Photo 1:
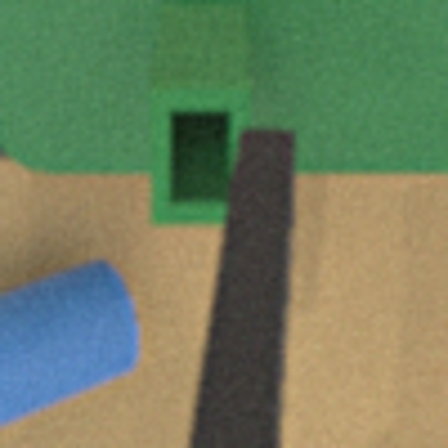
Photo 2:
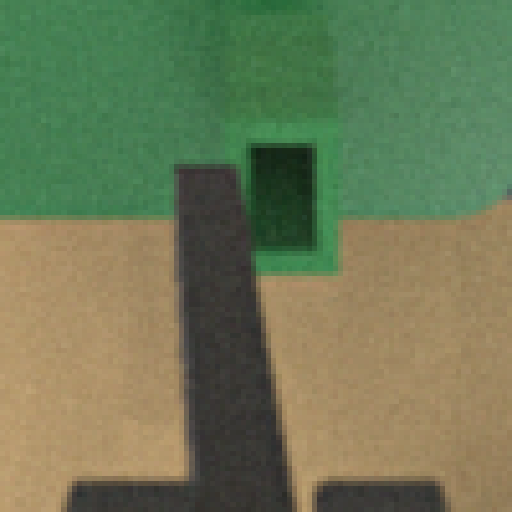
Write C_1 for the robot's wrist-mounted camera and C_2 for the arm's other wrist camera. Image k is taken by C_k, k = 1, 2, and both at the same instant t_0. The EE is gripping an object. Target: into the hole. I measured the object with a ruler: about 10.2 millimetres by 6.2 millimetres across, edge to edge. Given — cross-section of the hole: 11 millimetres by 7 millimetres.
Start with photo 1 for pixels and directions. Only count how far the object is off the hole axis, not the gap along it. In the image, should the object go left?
Yes
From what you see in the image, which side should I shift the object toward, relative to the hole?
The left
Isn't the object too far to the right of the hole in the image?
Yes
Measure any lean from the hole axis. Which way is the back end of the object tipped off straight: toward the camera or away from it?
The back end is tipped away from the camera.
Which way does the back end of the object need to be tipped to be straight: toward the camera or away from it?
The back end needs to be tipped toward the camera.
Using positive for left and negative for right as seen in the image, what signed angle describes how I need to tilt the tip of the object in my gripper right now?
5°
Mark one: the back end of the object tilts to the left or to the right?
left
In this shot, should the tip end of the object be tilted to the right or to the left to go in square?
It should be tilted to the left.
